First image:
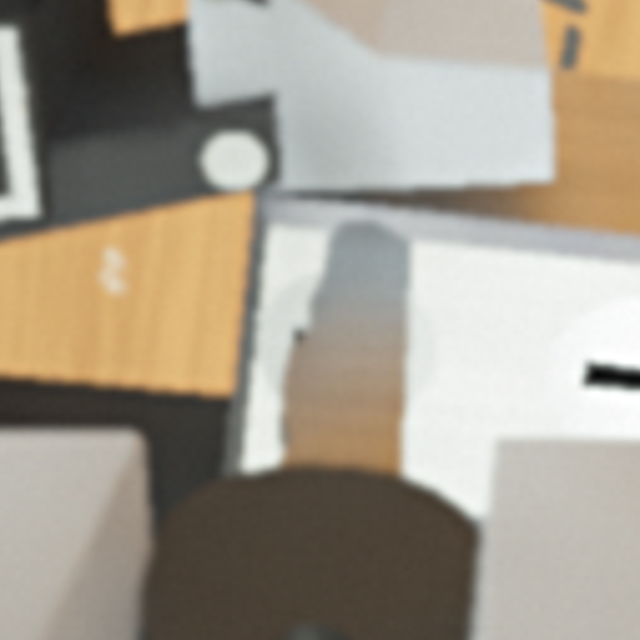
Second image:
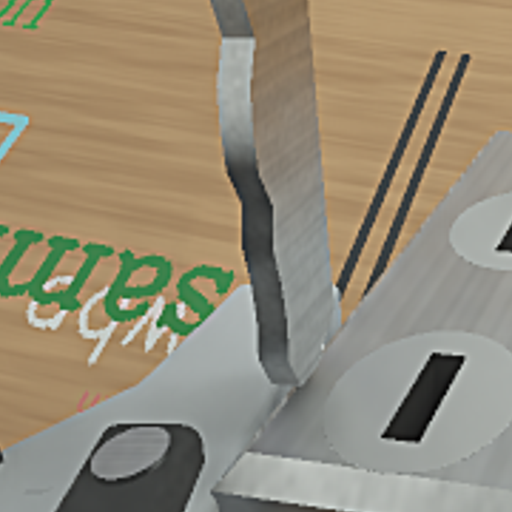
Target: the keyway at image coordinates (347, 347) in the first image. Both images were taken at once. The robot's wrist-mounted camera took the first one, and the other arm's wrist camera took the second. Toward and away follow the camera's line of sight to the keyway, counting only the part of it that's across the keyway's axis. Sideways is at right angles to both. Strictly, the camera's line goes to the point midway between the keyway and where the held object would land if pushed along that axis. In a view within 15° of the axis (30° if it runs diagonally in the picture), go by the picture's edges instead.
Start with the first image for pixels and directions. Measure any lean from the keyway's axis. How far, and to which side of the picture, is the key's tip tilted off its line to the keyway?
1.9° to the left

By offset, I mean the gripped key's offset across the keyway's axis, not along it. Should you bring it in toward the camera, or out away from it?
Out away from it

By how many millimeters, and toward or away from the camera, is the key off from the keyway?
10.4 mm toward the camera.

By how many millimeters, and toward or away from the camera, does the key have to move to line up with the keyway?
10.4 mm away from the camera.
